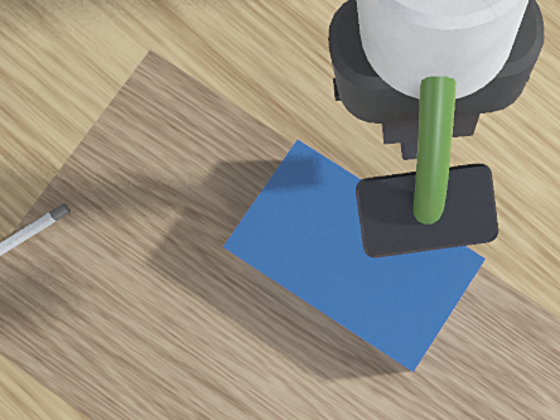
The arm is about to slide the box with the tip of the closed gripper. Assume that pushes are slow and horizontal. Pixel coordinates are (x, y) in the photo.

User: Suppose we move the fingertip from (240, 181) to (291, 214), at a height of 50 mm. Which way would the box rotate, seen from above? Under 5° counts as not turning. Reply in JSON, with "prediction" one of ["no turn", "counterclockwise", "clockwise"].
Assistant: {"prediction": "no turn"}
